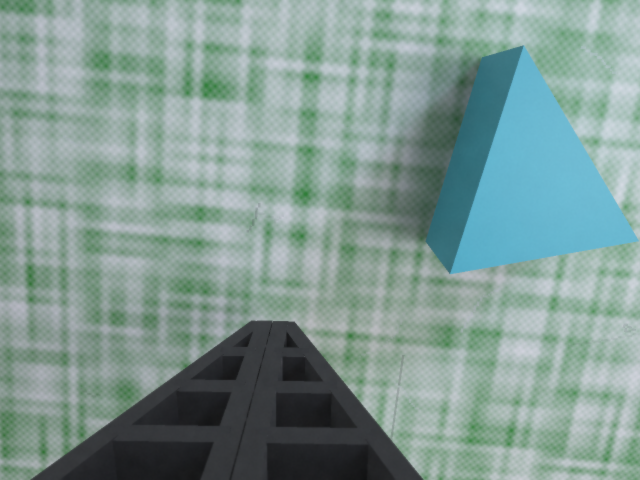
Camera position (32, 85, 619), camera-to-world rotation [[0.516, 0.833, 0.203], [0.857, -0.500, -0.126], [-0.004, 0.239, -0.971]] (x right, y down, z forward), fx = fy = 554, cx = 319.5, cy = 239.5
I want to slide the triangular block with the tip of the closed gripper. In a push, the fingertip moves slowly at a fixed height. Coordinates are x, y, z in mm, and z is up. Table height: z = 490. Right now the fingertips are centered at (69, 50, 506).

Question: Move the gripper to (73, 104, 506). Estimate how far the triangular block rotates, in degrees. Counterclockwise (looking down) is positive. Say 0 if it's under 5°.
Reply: 42

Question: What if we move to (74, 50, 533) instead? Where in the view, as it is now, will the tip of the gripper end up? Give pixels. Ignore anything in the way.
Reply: (274, 420)
